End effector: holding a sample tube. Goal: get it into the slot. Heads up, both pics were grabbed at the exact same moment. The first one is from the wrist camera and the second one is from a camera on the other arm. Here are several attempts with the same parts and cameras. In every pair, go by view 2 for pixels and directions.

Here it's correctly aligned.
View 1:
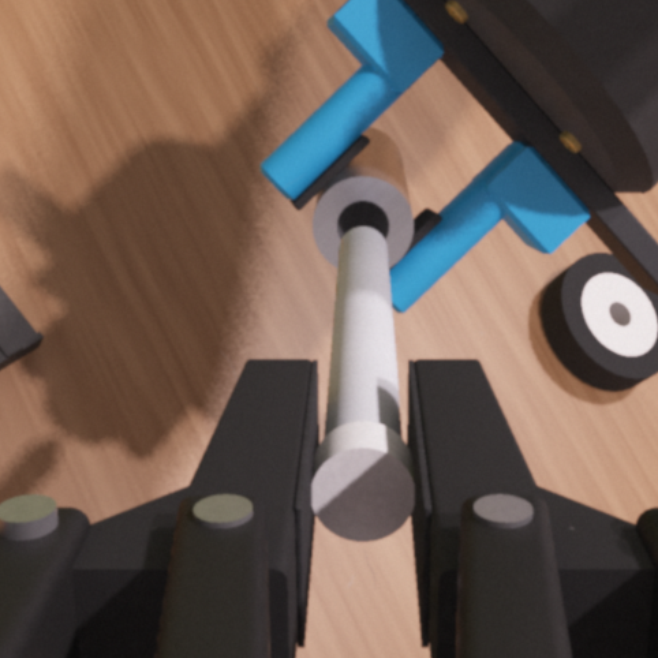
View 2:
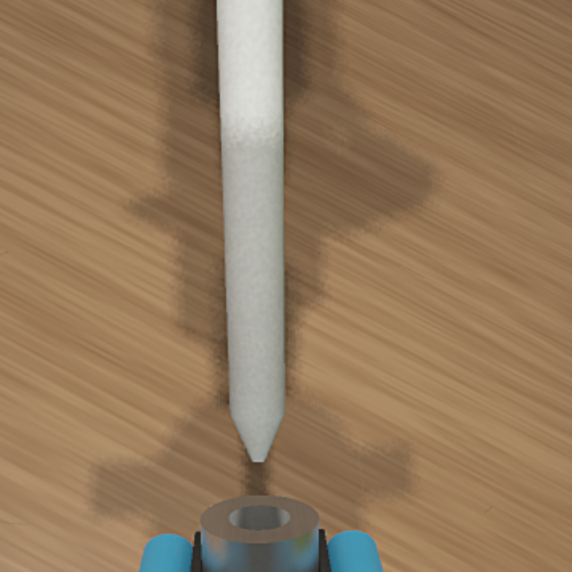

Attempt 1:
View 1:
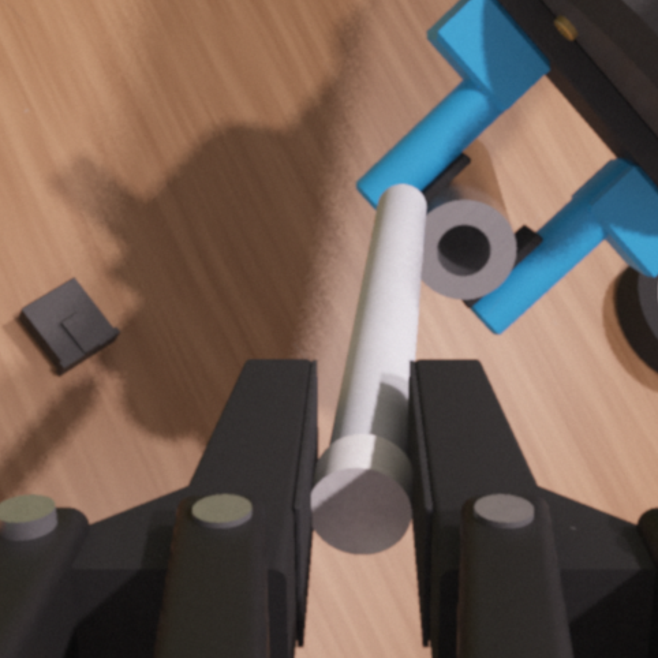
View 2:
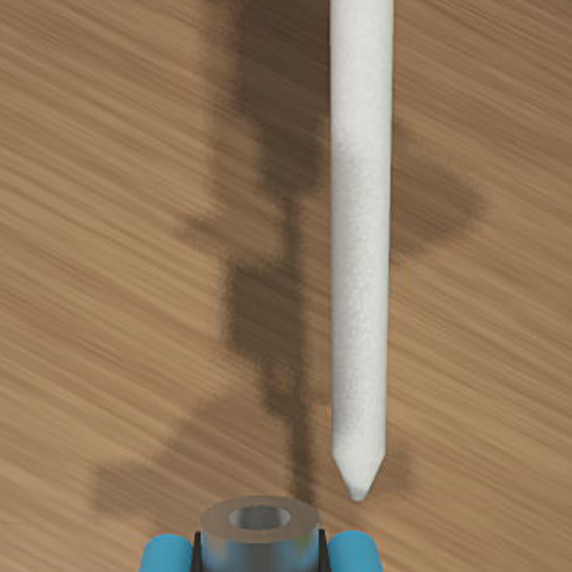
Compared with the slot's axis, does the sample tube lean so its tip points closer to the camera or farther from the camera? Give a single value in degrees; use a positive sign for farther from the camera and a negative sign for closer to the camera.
-4
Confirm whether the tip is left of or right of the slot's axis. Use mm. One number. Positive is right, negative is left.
16
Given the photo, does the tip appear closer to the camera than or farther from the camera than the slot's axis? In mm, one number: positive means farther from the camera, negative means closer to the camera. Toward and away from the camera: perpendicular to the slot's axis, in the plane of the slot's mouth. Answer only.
2
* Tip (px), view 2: (357, 498)
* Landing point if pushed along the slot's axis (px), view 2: (357, 514)

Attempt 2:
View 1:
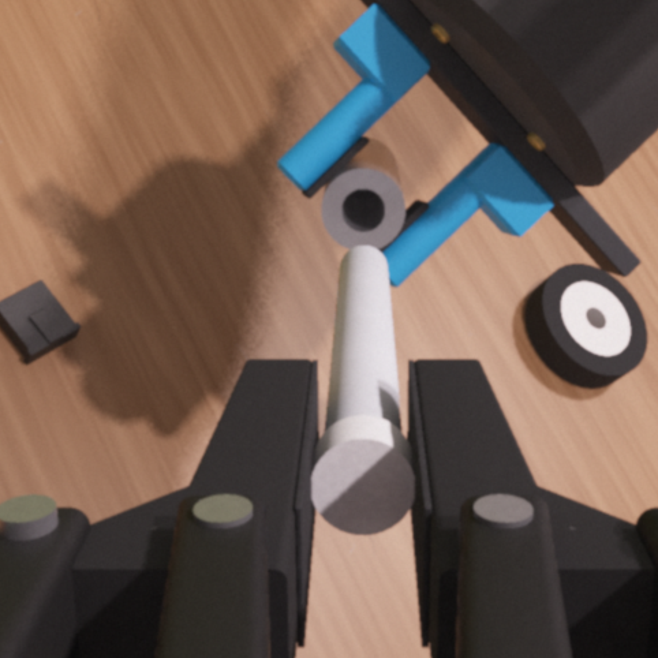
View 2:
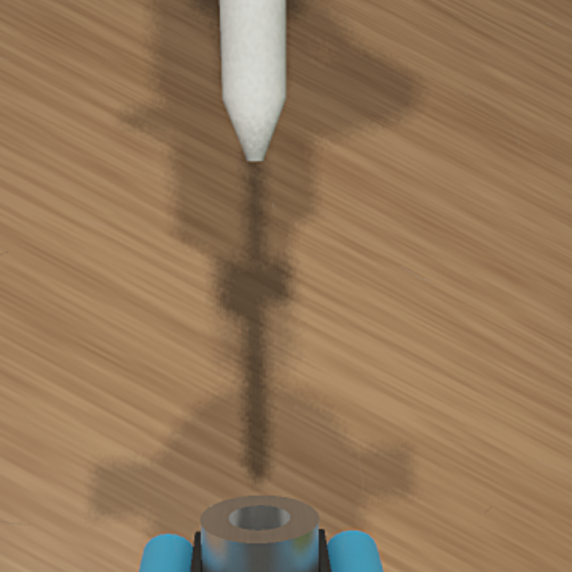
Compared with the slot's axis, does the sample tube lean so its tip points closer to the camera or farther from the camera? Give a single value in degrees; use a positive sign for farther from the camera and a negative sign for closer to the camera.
0
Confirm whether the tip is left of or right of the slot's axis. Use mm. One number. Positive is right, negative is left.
0
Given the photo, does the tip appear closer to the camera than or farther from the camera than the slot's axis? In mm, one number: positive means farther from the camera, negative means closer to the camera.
0
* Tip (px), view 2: (255, 161)
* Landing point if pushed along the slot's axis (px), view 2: (261, 518)

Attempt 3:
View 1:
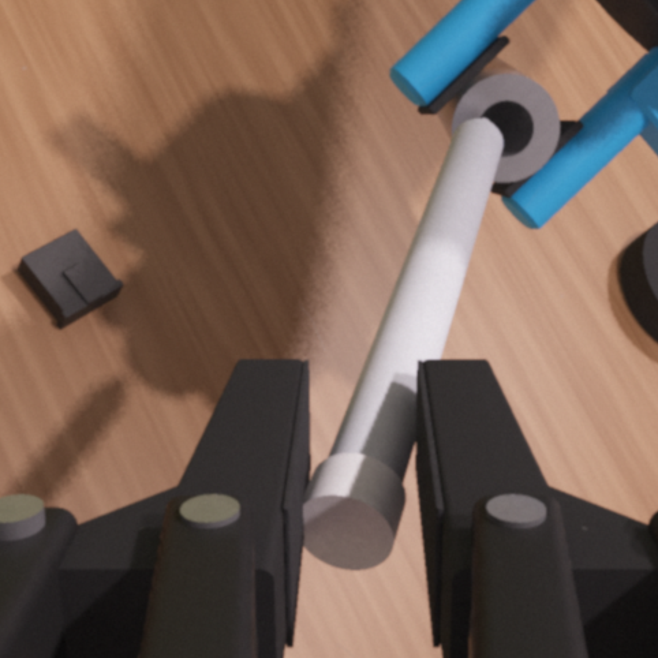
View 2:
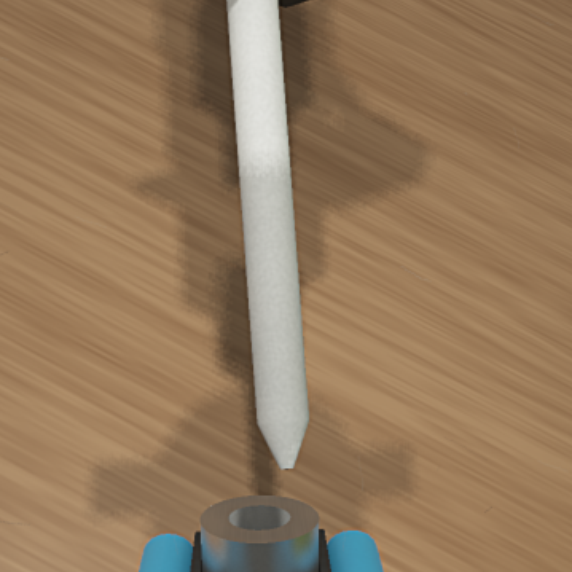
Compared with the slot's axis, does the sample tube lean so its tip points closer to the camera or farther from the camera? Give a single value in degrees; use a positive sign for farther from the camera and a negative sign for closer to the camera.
-21
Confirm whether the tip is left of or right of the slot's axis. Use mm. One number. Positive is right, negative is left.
5
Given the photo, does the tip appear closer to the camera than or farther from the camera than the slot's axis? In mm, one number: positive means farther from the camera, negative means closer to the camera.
2
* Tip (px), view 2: (286, 468)
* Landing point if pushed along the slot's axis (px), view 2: (287, 511)
